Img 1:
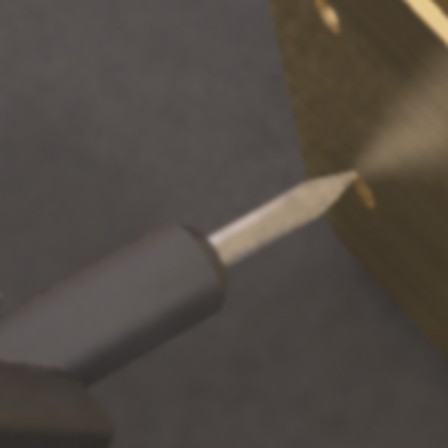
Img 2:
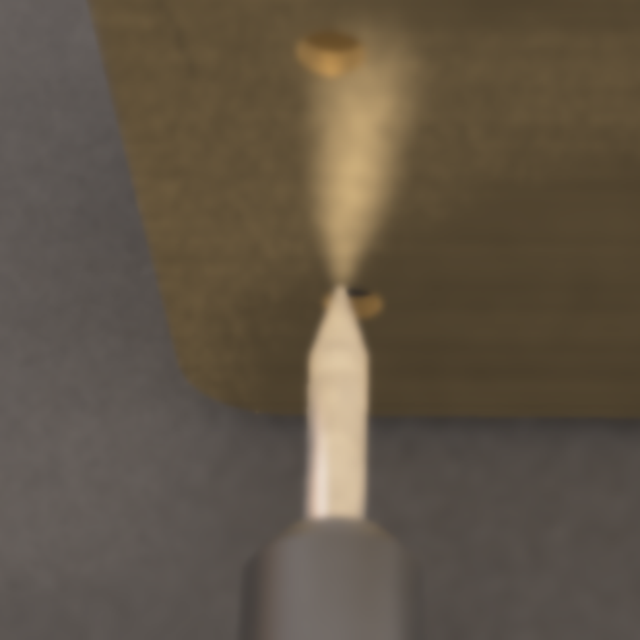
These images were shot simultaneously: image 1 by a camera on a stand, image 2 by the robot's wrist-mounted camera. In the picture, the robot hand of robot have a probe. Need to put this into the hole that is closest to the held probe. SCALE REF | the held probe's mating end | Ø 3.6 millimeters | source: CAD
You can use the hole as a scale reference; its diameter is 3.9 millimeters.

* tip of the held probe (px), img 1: (355,173)
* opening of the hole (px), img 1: (363,190)
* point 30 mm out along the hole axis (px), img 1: (115,335)
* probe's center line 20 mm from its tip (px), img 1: (193,266)
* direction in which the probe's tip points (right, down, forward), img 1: [0.75, -0.50, 0.43]
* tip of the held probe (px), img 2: (340,289)
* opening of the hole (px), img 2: (352,303)
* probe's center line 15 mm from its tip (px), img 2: (335,493)
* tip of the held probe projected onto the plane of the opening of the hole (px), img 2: (340,287)
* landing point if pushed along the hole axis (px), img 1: (356,173)
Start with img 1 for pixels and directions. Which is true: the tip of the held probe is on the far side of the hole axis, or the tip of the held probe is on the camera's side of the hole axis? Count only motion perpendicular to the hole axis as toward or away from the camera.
camera's side
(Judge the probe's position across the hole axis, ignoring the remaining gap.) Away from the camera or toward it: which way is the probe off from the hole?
toward
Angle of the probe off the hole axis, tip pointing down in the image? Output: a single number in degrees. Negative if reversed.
0
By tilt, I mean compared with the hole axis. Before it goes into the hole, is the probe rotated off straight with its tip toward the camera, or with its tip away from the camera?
It's rotated with its tip away from the camera.
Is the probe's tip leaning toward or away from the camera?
It's leaning away from the camera.
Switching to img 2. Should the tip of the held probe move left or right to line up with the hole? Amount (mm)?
1 mm right
